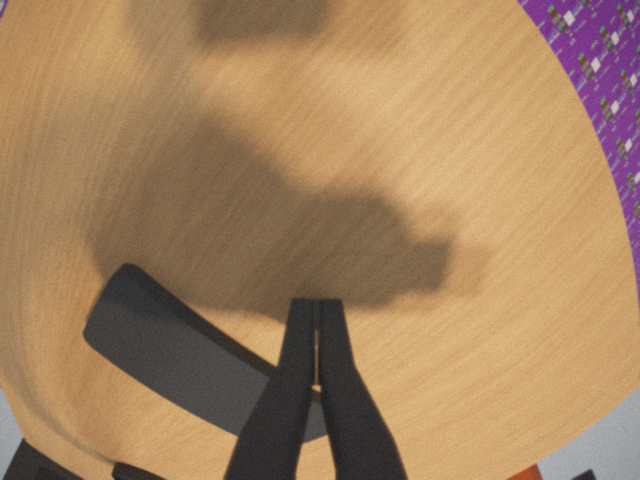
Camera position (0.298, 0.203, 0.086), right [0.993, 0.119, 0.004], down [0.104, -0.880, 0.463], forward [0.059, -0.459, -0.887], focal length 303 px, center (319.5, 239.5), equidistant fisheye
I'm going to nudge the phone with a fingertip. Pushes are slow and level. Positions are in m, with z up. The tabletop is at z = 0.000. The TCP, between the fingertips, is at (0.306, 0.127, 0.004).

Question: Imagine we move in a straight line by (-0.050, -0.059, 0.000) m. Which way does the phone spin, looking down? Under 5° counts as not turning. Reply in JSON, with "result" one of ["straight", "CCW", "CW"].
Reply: {"result": "straight"}

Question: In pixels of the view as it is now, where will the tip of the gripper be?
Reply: (205, 391)

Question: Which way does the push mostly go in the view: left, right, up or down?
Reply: left

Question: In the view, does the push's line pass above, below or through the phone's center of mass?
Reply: Through it
